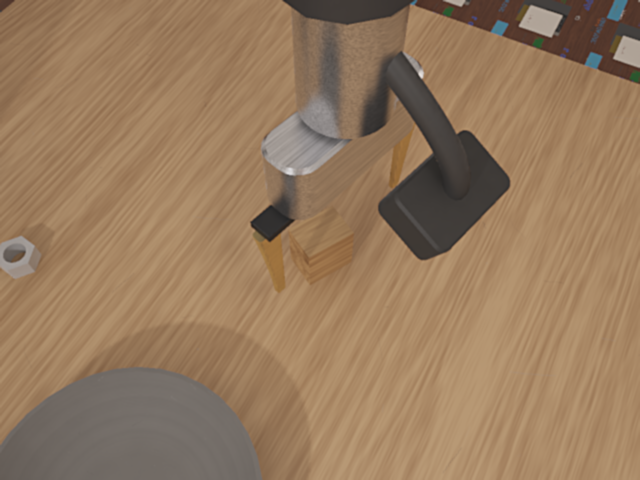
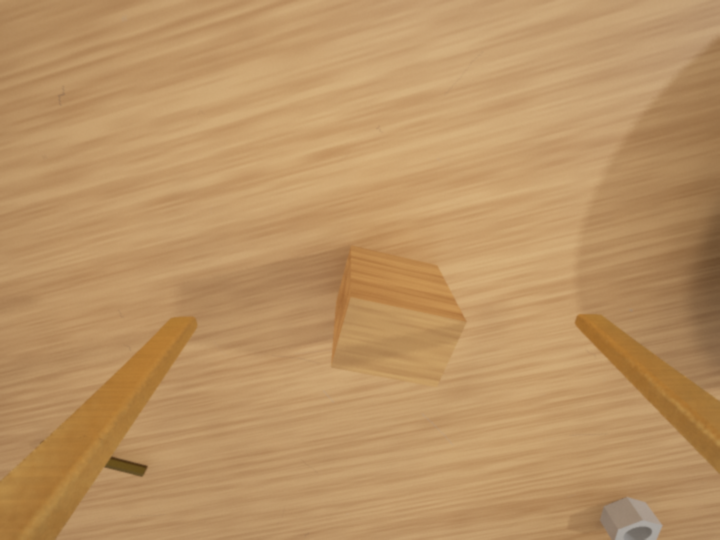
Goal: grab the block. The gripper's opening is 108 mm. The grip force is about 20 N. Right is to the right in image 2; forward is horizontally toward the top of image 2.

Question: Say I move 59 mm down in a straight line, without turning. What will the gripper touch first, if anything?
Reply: The table
